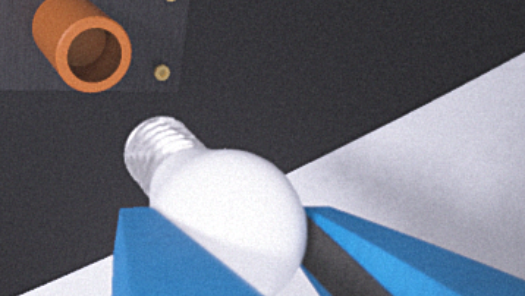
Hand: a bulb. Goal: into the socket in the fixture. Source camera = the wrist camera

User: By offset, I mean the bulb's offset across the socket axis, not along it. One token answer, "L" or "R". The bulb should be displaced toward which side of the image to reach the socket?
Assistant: R
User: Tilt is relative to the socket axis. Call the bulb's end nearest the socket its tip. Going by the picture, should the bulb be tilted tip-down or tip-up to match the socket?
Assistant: tip-down
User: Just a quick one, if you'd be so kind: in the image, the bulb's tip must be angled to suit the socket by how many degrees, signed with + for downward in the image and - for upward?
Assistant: +2°
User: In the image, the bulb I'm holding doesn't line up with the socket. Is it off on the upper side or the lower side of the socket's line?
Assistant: lower
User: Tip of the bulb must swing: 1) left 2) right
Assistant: 2
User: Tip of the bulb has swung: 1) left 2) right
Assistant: 1
